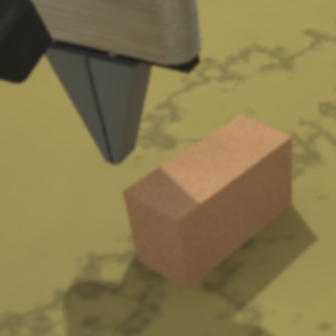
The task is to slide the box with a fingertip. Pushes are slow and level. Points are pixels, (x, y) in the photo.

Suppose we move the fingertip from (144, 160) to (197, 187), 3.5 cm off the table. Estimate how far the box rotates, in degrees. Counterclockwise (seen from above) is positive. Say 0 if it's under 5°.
17
